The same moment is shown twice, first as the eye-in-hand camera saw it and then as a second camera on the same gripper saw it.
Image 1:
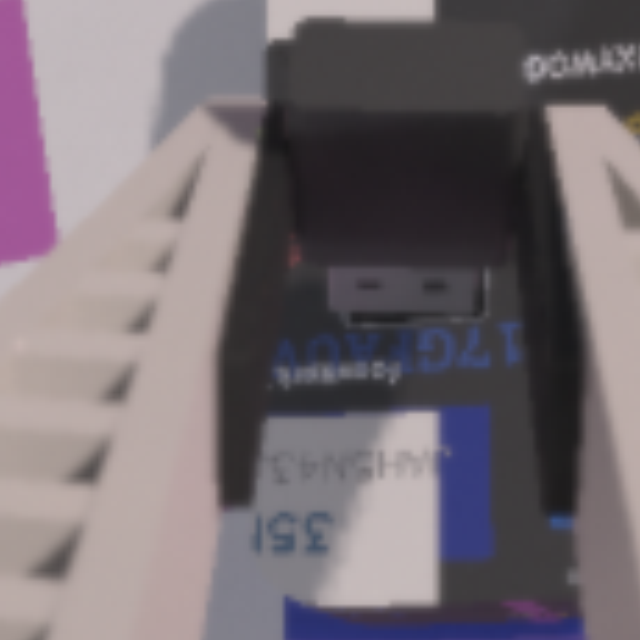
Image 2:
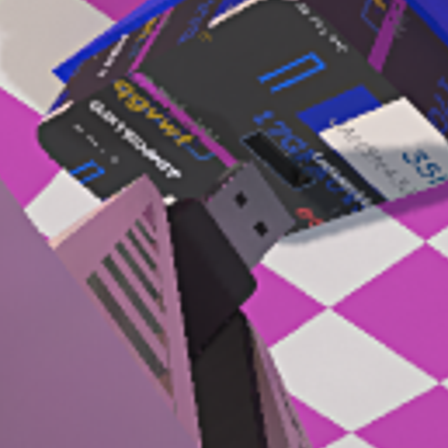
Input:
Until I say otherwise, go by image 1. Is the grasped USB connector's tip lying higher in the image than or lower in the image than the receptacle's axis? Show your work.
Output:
Tip at x=402, y=289, receptacle at x=416, y=295
Gap along the axis ≈ 7.8 mm
Pushed straight in, it lands at x=425, y=312
Its miss has a component of 18.1 px toward the bottom of the picture
Scale that way ≈ 10.74 px/mm
Offset = 18.1 / 10.74 = 1.7 mm
Answer: lower

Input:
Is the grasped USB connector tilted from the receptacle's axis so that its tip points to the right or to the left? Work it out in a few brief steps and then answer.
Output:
Tip at x=402, y=289
30 mm back along its center line: x=406, y=120
If it were straight, that would be at x=294, y=177
The difference has a component of 106.3 px to the right
At about 13.64 px/mm, that's 106.3 / 13.64 = 7.8 mm
Its tail end leans asin(7.8 / 30) = 15° that way, so its tip points to the left
Answer: left

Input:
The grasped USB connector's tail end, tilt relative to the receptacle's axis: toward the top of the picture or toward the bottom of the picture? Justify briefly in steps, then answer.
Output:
Tip at x=402, y=289
30 mm back along its center line: x=406, y=120
If it were straight, that would be at x=294, y=177
The difference has a component of 54.4 px toward the top of the picture
At about 12.94 px/mm, that's 54.4 / 12.94 = 4.2 mm
Its tail end leans asin(4.2 / 30) = 8° that way, so its tip points toward the bottom of the picture
Answer: up
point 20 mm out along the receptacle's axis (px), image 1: x=352, y=229
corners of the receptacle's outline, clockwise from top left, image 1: x=347, y=273, x=485, y=264, x=486, y=316, x=347, y=325
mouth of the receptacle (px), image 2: x=278, y=160
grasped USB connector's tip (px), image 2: x=264, y=192
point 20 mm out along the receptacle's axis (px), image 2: x=232, y=264
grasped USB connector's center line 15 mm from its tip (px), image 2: x=202, y=257
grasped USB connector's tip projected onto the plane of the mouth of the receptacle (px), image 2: x=281, y=154

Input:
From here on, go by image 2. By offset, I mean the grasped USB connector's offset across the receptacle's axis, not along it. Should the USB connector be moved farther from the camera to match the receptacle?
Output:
Yes

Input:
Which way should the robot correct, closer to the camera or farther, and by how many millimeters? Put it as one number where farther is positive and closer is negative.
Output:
+1.9 mm
